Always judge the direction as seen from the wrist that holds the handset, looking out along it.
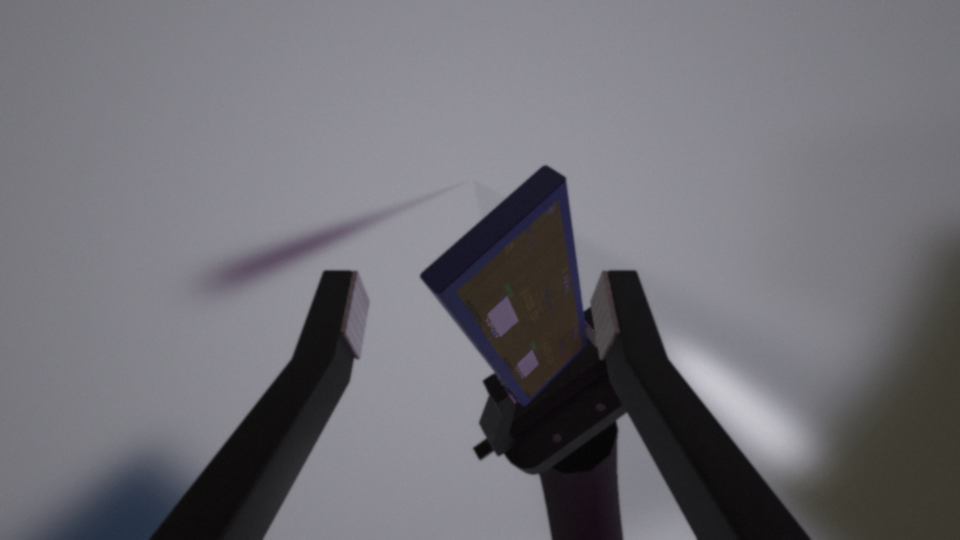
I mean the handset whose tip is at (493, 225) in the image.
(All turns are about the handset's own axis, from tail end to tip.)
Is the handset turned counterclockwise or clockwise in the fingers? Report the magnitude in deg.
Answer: clockwise, 10°
